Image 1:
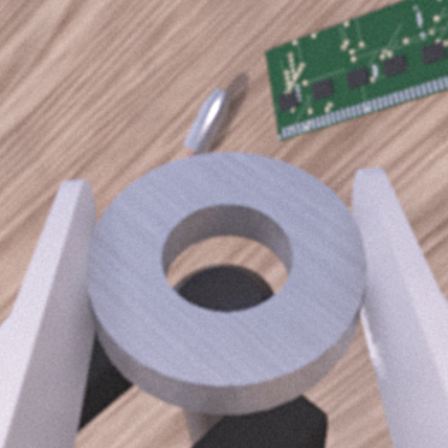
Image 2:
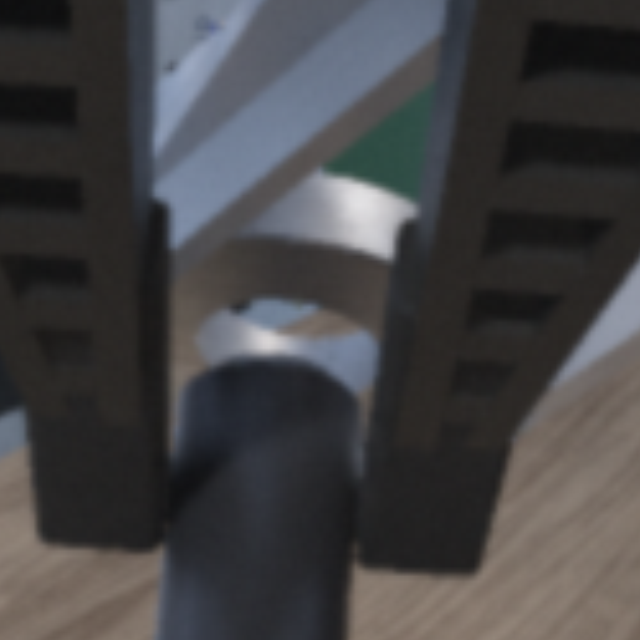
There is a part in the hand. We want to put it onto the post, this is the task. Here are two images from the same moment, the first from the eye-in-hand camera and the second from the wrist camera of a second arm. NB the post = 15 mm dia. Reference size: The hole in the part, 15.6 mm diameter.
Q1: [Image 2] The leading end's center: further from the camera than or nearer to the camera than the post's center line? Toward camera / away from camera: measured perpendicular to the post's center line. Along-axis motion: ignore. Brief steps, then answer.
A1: Image 2: leading end at (289, 352), post at (271, 385)
Image 1: leading end at (227, 287), post at (218, 303)
Let g be the gap along the axis, d the offset away from image 2's camera, and s the offset to the right in image 2
s ≈ 1.3 mm
In image 2 it looks 2.9 mm out along the axis: 0.88 g - 0.47 d = 2.9
In image 1 it looks 1.6 mm out along the axis: 0.57 g + 0.51 d - 0.65 s = 1.6
Solving: g = 3.7 mm, d = 0.7 mm
Answer: Further
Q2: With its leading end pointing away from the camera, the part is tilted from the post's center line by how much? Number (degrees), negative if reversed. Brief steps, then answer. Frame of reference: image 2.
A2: Leading end at (289, 352)
10 mm back along its center line: (305, 256)
If it were straight, that would be at (296, 252)
The difference has a component of 3.0 px further from the camera
At about 6.12 px/mm, that's 3.0 / 6.12 = 0.5 mm
Its rear end leans asin(0.5 / 10) = 3° that way, so its leading end points nearer to the camera
Answer: -3
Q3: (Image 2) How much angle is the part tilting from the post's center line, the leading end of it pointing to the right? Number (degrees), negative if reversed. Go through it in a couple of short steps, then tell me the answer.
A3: Leading end at (289, 352)
10 mm back along its center line: (305, 256)
If it were straight, that would be at (296, 252)
The difference has a component of 8.7 px to the right
At about 11.62 px/mm, that's 8.7 / 11.62 = 0.7 mm
Its rear end leans asin(0.7 / 10) = 4° that way, so its leading end points to the left
Answer: -4
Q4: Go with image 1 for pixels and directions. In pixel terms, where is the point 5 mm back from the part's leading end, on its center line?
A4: (227, 263)
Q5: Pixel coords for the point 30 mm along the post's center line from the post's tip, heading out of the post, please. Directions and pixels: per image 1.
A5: (190, 136)
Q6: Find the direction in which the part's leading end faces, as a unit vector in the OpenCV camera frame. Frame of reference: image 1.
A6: [-0.02, 0.75, 0.66]
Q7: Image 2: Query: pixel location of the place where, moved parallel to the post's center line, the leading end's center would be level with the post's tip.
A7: (286, 391)
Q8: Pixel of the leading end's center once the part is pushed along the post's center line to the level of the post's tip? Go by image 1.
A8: (229, 304)
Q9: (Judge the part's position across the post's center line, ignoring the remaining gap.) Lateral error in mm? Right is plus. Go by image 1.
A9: 1.4 mm
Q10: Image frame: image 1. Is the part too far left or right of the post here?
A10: right
